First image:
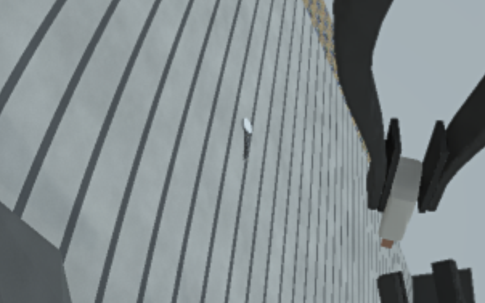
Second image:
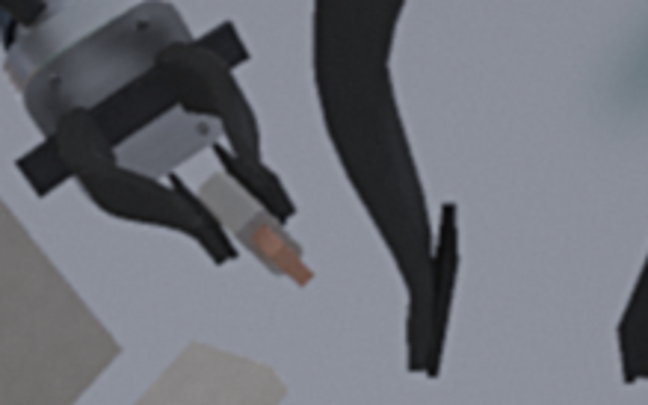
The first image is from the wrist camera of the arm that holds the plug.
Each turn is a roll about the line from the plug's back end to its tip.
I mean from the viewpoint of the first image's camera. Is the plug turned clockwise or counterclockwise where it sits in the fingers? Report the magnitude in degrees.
Clockwise, 13°

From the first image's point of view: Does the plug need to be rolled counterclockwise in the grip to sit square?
Yes

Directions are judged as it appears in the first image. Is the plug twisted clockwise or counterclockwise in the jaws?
Clockwise
